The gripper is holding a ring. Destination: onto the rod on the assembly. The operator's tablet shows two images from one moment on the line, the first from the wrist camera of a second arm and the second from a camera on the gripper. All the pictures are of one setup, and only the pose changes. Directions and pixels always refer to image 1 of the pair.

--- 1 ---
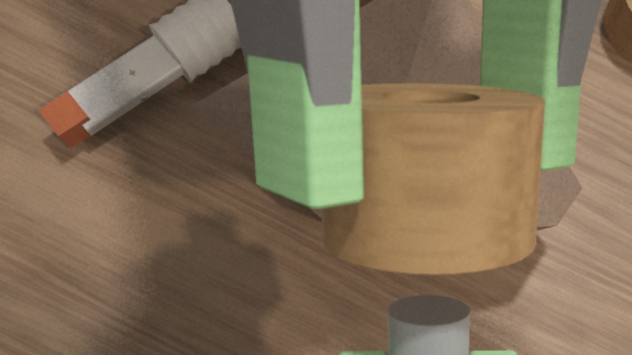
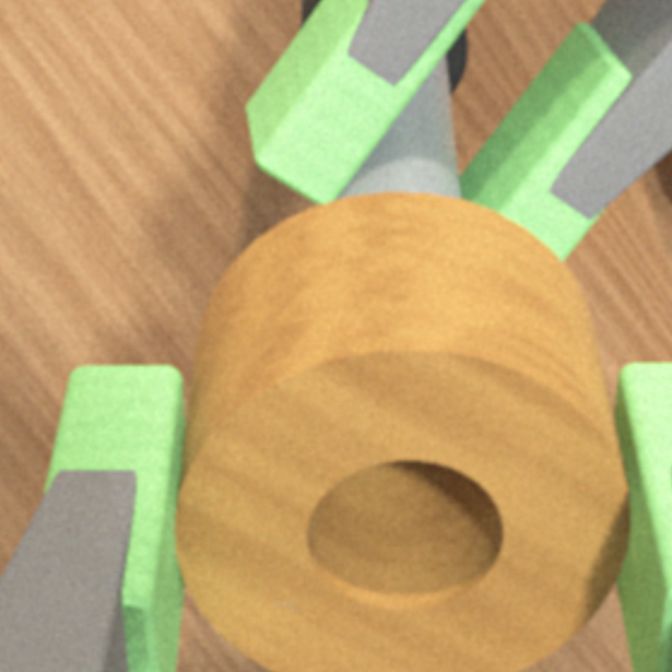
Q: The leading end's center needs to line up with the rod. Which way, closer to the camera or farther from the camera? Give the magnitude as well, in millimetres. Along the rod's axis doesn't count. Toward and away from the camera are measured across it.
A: 0.0 mm

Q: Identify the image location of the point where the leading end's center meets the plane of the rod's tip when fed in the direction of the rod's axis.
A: (429, 309)

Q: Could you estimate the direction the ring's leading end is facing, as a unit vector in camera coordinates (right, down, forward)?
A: [-0.03, 0.92, 0.38]

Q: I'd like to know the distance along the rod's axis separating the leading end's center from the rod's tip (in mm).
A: 11.6

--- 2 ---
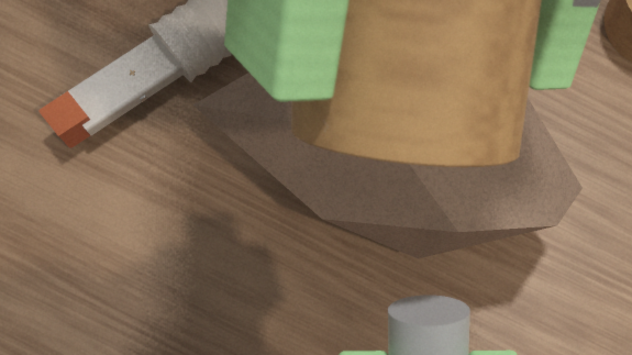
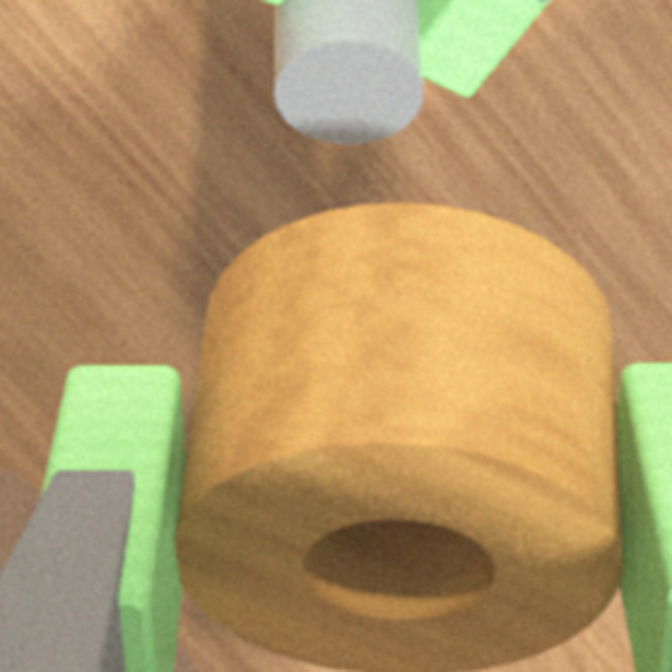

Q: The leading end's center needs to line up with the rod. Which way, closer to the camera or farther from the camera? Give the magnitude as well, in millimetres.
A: 2.5 mm farther

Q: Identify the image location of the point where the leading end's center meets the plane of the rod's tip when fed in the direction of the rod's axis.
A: (406, 315)

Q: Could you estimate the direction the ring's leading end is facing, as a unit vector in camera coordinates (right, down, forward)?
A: [-0.12, 0.93, 0.36]

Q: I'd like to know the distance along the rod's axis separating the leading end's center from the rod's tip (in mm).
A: 27.3

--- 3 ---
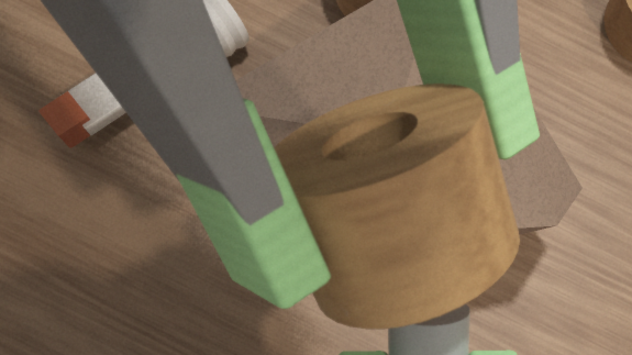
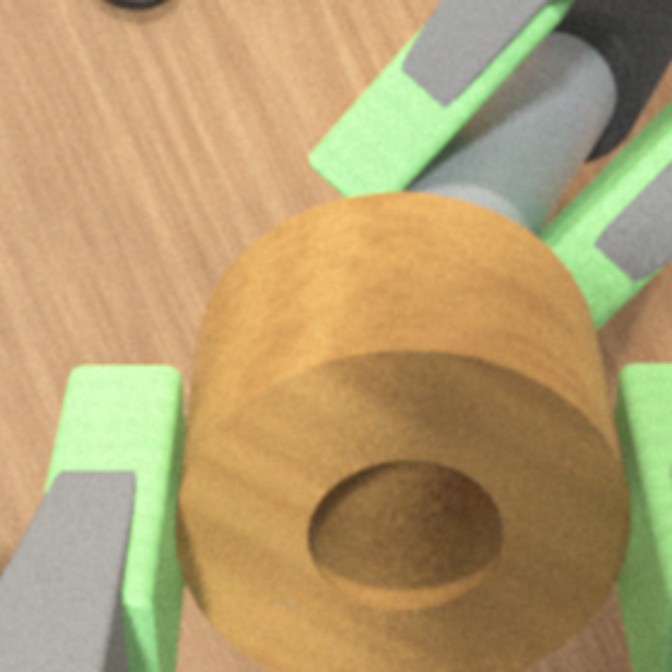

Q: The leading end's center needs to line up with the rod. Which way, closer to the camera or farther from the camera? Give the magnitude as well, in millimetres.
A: 1.7 mm farther

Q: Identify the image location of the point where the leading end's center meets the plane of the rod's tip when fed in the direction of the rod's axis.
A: (416, 313)

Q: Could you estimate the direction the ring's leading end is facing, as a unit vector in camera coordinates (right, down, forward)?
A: [0.27, 0.78, 0.56]

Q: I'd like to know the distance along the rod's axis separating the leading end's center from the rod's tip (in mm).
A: 8.5

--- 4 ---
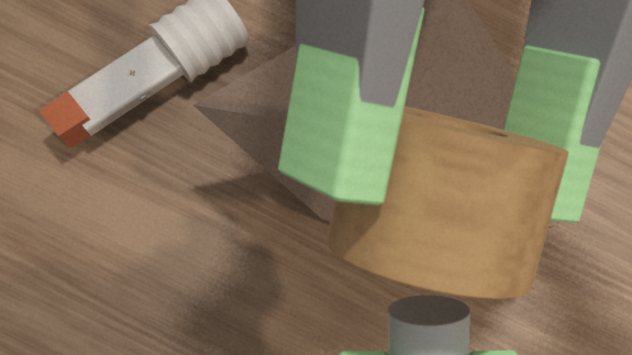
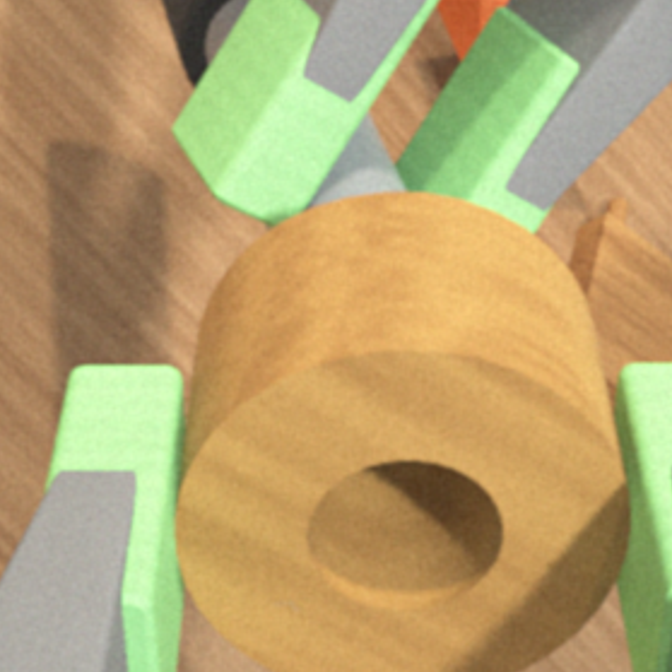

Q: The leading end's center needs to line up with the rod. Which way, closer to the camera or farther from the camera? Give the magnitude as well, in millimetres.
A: 0.1 mm farther

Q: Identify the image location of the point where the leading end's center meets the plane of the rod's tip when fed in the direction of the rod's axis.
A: (429, 309)

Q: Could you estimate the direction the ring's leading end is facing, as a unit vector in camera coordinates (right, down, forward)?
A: [-0.23, 0.93, 0.28]

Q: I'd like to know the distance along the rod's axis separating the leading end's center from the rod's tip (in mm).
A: 7.9

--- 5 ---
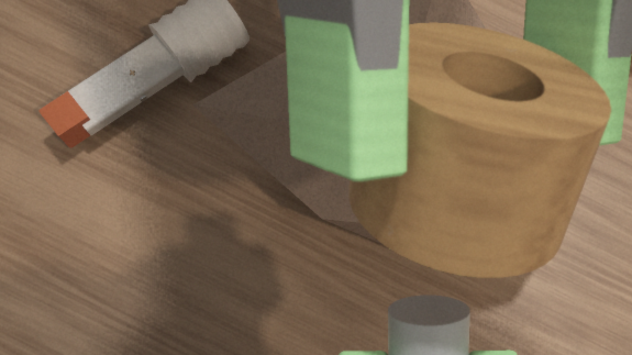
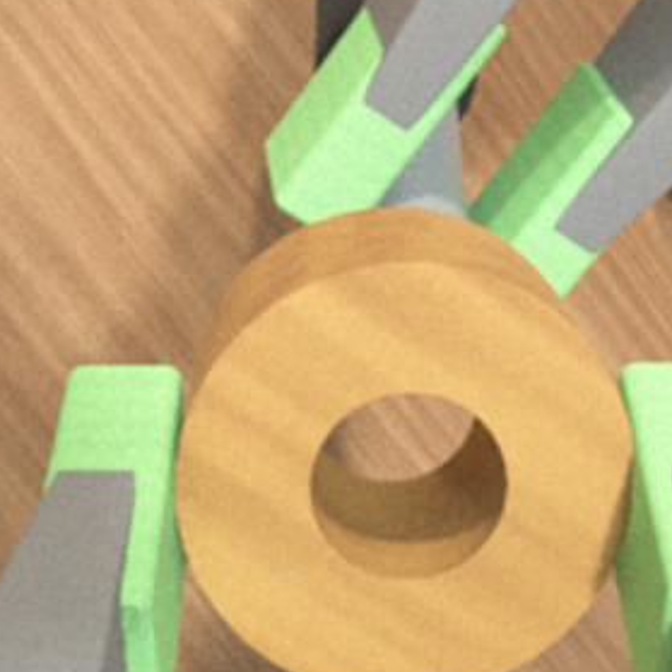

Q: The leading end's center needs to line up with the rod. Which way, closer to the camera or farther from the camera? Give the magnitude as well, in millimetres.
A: 2.0 mm farther

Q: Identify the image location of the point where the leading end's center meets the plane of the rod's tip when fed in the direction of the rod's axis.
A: (454, 314)

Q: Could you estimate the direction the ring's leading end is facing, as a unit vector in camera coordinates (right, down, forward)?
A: [-0.23, 0.74, 0.63]

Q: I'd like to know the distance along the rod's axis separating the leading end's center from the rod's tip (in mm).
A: 17.1

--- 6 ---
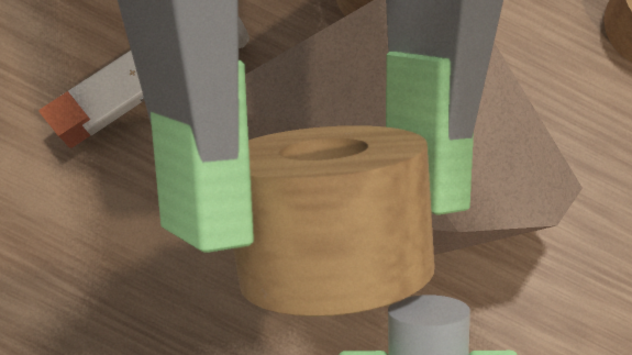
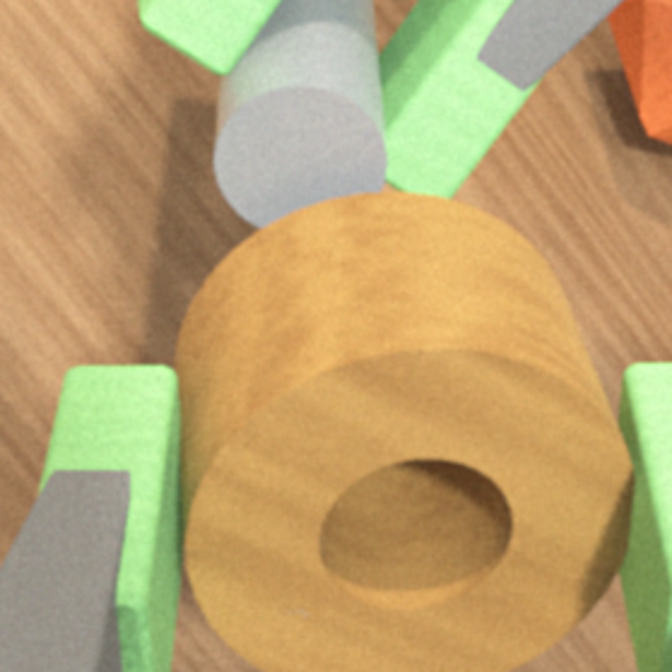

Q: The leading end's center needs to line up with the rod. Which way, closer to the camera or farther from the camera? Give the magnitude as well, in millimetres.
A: 11.2 mm closer

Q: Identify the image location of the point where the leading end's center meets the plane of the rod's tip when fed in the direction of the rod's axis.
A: (339, 286)

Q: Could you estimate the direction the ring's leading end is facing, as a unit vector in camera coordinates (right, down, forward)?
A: [0.04, 0.90, 0.43]

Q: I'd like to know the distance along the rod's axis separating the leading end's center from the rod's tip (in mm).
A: 2.0
